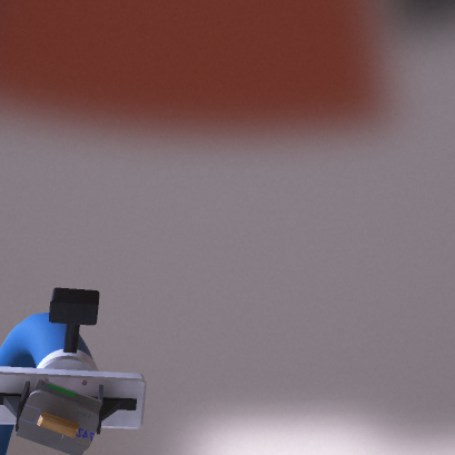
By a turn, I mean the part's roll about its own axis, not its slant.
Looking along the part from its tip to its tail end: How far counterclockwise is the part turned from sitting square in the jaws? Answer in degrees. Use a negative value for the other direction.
-16.2
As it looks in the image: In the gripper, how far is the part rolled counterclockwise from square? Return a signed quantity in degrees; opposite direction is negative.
-16.2
